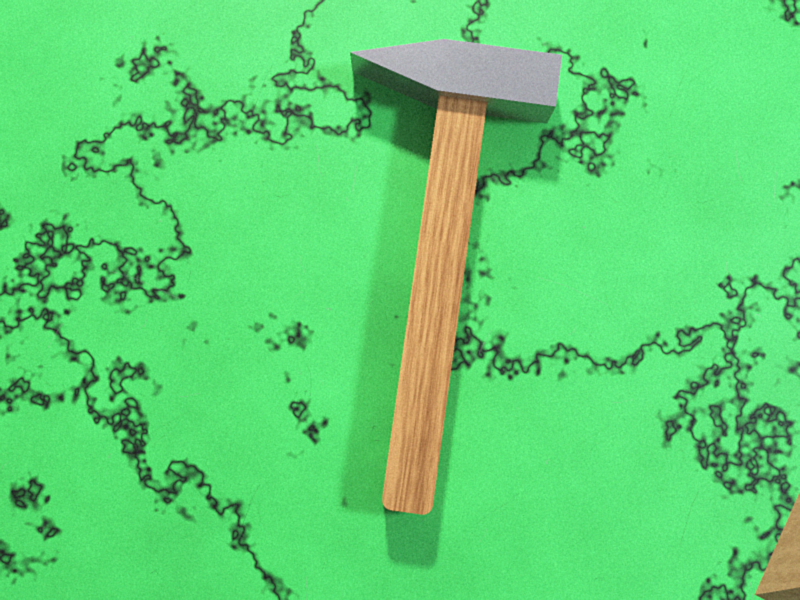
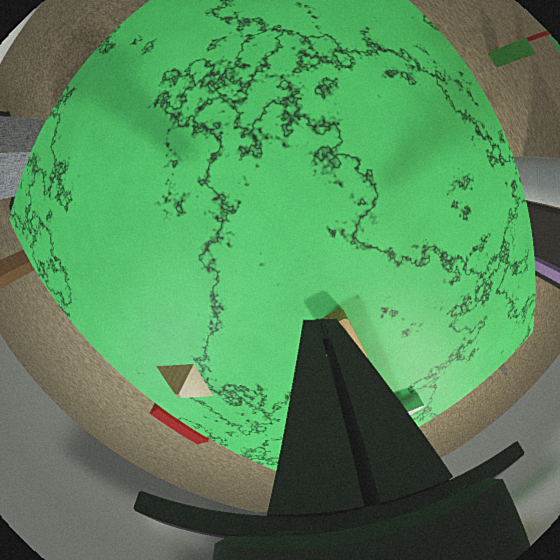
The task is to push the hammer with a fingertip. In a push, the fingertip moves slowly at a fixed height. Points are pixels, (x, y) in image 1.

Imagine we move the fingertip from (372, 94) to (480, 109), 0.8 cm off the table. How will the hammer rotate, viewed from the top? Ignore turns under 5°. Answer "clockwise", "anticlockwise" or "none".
none
